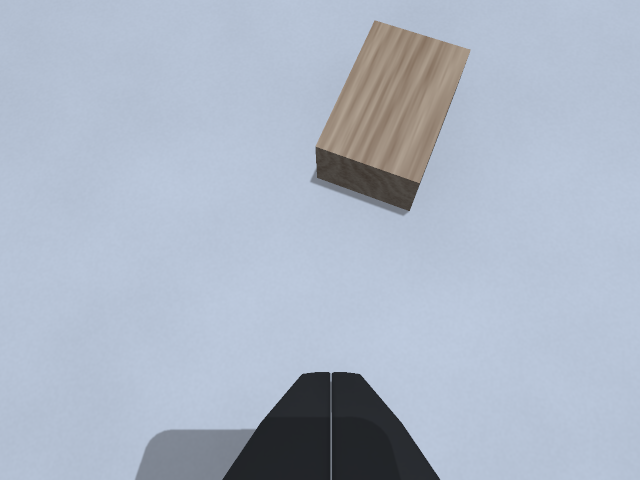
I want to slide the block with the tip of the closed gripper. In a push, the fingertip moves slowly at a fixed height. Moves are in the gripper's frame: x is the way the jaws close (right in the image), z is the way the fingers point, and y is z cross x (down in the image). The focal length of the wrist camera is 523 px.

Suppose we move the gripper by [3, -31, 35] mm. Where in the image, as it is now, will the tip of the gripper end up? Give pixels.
[342, 157]

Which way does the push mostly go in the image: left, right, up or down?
up

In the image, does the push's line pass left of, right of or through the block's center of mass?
Left of it

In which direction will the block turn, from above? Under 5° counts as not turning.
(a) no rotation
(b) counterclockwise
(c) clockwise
c

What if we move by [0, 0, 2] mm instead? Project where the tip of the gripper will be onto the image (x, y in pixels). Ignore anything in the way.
[329, 376]

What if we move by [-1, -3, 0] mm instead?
[325, 372]

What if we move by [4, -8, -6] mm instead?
[355, 375]

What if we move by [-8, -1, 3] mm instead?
[289, 367]
